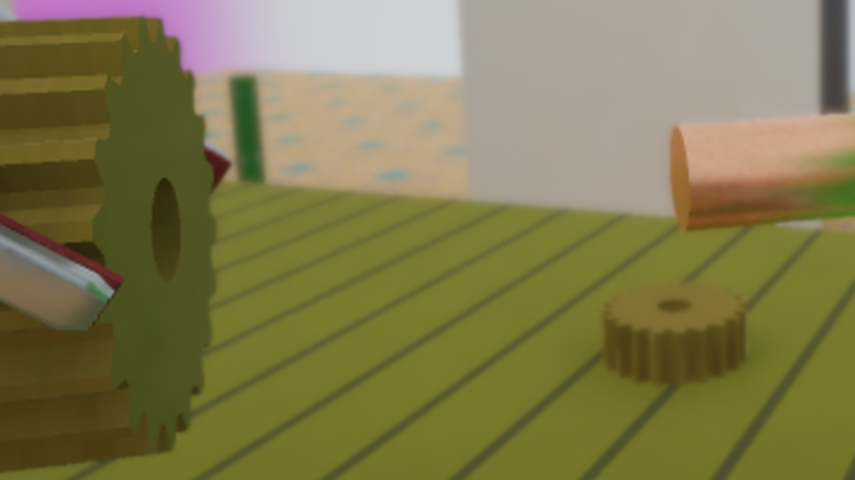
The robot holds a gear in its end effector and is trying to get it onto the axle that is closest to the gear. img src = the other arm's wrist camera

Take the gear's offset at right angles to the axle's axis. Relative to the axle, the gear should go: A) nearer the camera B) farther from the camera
A
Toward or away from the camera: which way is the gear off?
Away from the camera
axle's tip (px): (679, 178)
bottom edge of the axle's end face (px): (683, 231)
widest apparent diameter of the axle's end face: 107 px
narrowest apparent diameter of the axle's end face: 19 px
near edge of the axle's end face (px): (689, 177)
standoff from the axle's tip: 53.5 mm
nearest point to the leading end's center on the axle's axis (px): (94, 222)
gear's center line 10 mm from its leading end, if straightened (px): (66, 237)
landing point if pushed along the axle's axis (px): (645, 192)
